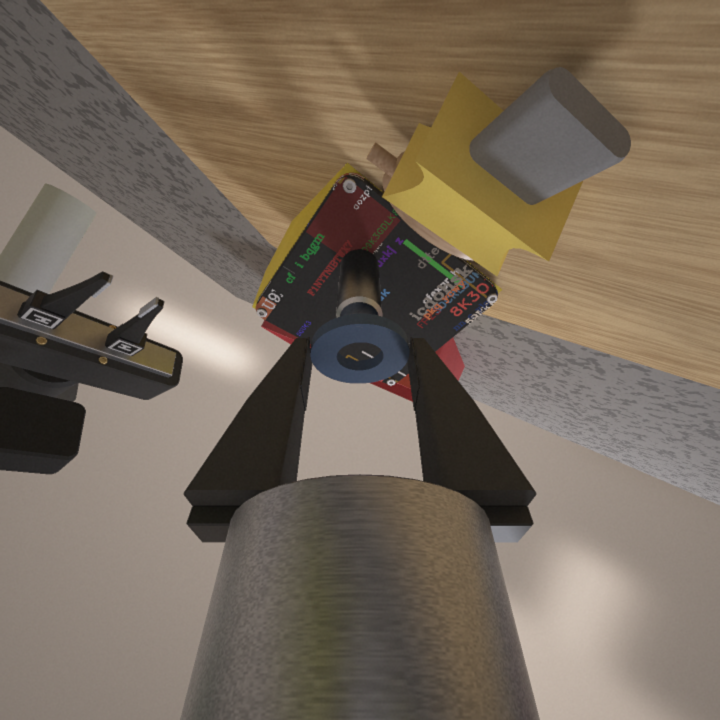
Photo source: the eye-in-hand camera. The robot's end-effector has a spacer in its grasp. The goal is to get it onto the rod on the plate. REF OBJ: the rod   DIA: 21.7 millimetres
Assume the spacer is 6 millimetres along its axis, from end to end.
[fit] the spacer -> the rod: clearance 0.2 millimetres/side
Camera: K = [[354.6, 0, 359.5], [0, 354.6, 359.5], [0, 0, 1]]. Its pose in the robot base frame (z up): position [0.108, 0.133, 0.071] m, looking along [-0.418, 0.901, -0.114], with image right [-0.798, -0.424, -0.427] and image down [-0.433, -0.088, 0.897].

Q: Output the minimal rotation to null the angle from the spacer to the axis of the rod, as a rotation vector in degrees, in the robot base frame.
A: [7, 5, 5]
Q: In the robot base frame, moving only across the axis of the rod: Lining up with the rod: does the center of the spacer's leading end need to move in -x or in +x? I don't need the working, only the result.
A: +x
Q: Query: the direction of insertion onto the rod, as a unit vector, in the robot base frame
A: [0.00, 0.71, -0.70]
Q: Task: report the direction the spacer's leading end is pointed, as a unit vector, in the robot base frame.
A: [0.12, 0.62, -0.78]
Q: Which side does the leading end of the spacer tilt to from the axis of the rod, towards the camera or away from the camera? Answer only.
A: Towards
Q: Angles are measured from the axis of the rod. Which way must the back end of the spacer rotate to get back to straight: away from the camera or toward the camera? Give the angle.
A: Toward the camera, 10°
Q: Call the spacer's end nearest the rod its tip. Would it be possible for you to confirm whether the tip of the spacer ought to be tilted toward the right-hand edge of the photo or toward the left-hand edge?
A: It ought to be tilted toward the right-hand edge.
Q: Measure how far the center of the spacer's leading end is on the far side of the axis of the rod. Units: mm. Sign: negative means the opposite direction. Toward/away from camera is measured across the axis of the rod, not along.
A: 13.8
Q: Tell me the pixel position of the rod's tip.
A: [359, 318]
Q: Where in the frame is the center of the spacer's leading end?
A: [359, 346]
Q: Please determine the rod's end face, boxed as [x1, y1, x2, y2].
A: [339, 301, 378, 333]
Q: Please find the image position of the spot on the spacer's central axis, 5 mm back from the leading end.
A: [360, 354]
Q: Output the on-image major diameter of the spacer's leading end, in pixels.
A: 96 px
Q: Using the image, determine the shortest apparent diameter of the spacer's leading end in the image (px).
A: 61 px
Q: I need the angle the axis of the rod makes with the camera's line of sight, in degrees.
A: 37°
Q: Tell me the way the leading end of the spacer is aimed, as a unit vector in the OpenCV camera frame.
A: [-0.03, -0.80, 0.59]
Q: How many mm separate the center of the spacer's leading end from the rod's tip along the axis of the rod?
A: 4.5 mm
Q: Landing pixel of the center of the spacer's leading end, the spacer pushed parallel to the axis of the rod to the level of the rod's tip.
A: [359, 340]
